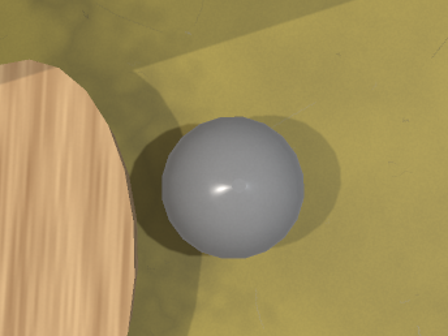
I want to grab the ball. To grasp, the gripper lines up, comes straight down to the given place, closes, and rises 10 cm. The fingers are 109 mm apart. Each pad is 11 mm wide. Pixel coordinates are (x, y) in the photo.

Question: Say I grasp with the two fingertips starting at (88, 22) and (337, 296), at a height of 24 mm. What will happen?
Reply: It's held firmly, and lifts cleanly.
